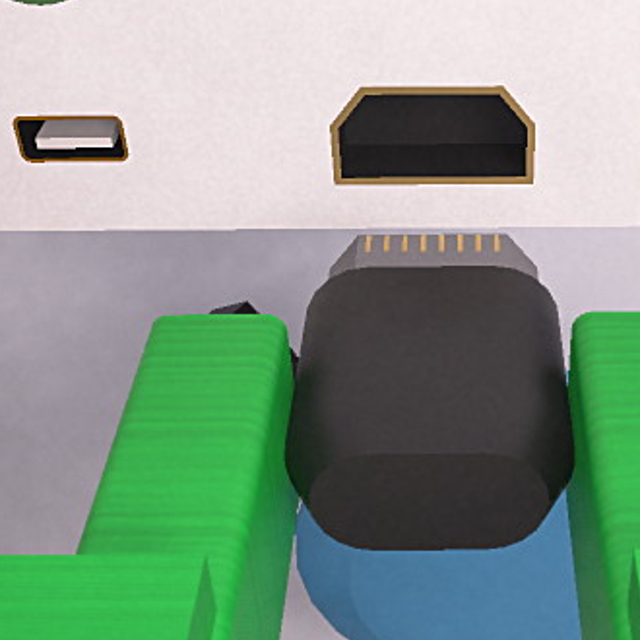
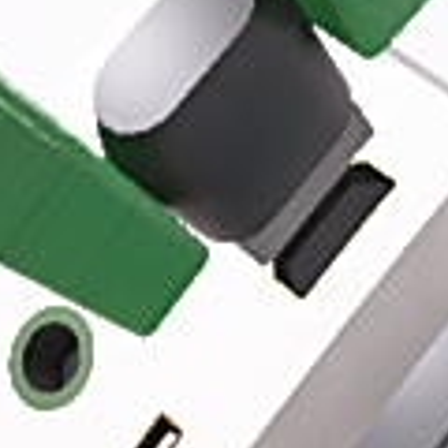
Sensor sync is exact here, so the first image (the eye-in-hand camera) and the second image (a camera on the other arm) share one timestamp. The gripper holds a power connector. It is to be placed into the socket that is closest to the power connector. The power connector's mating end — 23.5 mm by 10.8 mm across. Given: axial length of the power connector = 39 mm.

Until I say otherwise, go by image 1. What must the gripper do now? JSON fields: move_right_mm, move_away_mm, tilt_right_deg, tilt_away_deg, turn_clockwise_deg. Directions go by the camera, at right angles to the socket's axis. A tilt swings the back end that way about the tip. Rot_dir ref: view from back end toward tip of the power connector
{"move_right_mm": -0.5, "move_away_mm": -4.8, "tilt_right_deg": 0, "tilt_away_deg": 0, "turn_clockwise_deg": 0}
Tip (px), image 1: [433, 275]
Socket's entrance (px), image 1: [433, 136]
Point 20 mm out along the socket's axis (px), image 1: [431, 213]
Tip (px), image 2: [293, 179]
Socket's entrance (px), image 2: [325, 223]
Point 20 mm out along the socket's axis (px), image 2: [281, 176]
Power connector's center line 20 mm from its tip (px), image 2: [237, 117]
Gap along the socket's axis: 25.4 mm
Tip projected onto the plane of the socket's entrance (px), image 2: [348, 238]
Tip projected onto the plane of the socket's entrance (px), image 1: [435, 171]
